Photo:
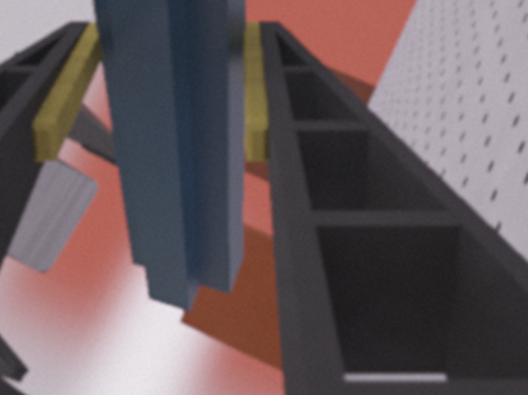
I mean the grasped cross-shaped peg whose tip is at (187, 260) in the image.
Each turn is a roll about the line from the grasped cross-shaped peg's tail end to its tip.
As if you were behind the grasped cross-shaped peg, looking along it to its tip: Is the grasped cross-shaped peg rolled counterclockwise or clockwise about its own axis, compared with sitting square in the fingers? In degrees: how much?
clockwise, 18 deg

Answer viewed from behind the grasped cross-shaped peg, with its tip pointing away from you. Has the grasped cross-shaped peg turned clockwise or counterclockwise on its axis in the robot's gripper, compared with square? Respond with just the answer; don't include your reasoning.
clockwise
